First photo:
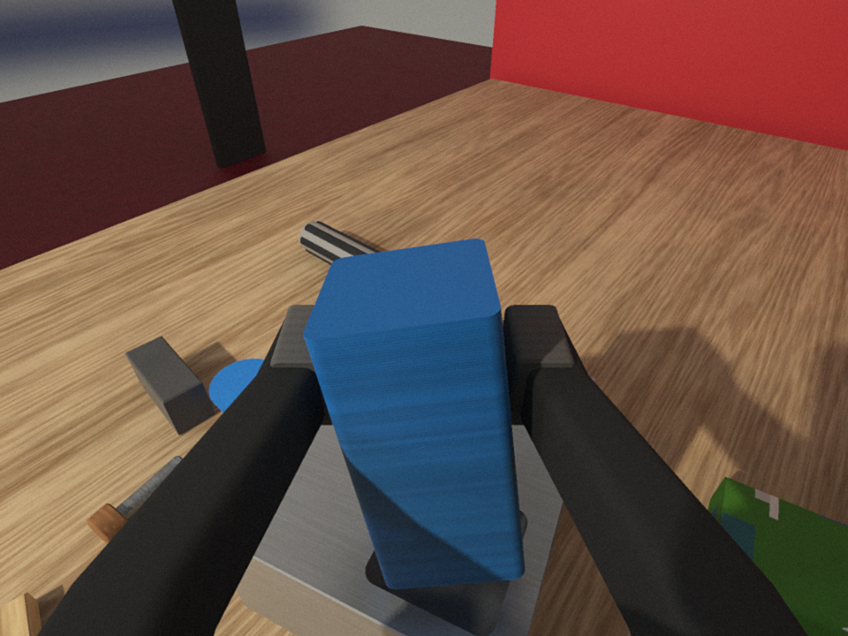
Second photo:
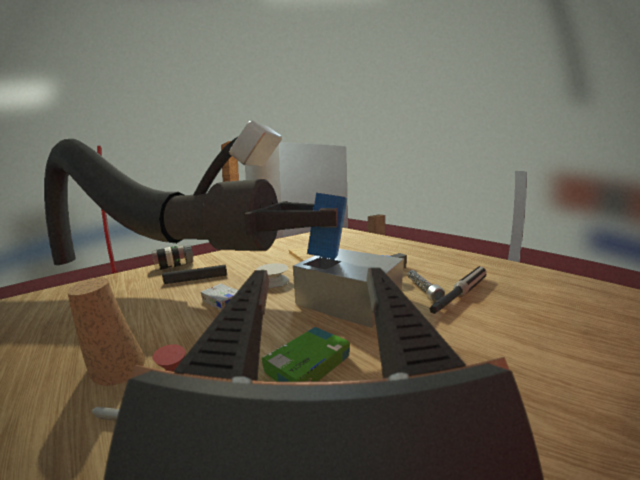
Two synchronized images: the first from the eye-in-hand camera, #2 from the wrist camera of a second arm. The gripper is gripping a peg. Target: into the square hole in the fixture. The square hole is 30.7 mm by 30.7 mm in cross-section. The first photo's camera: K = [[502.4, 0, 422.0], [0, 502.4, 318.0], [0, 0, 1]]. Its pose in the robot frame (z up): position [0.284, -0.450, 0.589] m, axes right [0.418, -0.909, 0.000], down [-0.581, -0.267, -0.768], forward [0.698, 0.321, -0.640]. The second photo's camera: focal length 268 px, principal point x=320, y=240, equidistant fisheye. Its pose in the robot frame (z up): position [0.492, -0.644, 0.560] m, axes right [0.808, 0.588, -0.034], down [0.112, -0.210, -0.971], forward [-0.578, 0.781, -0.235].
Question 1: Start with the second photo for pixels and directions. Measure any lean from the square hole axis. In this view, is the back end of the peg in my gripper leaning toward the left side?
No
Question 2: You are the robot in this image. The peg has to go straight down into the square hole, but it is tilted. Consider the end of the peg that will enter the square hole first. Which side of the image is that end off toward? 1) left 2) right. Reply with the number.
1
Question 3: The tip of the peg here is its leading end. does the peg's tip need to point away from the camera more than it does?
yes
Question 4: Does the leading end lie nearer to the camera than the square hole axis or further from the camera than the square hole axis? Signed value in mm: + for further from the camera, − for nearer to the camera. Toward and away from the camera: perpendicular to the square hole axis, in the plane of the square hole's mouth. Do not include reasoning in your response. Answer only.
-0.4
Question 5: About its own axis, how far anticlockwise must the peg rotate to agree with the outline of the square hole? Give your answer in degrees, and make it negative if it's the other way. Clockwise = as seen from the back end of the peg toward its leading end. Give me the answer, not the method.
-24.7
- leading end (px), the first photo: x=451, y=522
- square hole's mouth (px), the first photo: x=449, y=544
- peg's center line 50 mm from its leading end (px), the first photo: x=415, y=337
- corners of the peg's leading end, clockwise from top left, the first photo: x=393, y=479, x=507, y=467, x=527, y=578, x=384, y=590
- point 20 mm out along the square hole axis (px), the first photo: x=452, y=498
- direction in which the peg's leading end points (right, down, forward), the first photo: [0.16, 0.85, 0.50]
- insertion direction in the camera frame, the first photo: [0.00, 0.77, 0.64]
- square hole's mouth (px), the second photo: x=322, y=262
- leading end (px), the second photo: x=322, y=254
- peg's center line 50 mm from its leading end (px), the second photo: x=330, y=206
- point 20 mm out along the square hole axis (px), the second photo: x=321, y=244
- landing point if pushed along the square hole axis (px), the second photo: x=323, y=262
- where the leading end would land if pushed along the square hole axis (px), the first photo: x=450, y=541
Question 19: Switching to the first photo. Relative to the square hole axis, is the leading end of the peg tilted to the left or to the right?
right
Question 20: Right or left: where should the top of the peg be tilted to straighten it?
right
